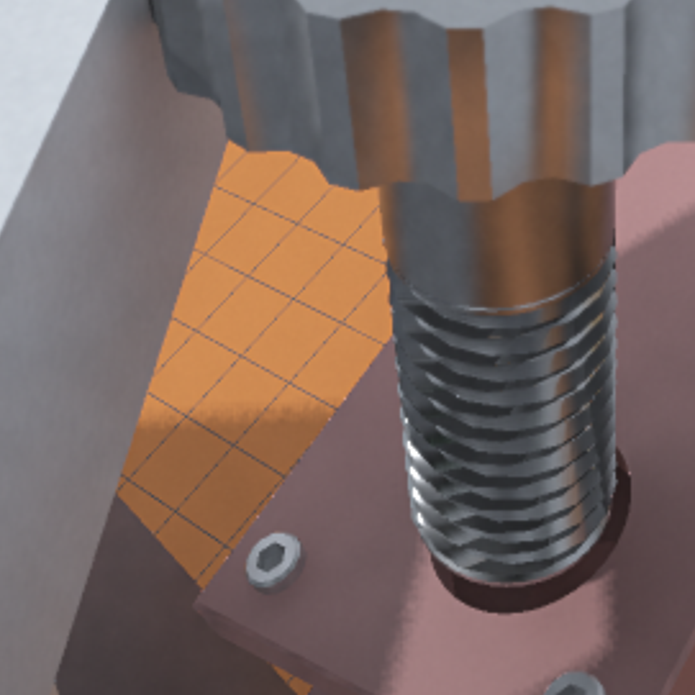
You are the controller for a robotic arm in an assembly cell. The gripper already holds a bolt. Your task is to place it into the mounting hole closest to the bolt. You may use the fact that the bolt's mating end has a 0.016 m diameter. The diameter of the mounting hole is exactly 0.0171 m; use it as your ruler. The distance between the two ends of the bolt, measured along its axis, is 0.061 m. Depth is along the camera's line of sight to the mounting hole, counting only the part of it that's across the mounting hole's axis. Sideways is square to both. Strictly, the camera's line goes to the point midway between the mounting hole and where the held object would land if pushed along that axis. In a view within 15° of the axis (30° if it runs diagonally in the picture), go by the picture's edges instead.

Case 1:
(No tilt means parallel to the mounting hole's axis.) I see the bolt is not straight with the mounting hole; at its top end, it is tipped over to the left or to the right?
It is tipped to the right.
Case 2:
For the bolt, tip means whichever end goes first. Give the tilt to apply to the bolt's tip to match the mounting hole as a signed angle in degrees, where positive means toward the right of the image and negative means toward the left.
+17.1°
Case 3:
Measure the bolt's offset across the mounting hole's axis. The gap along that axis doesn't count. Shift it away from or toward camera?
Away
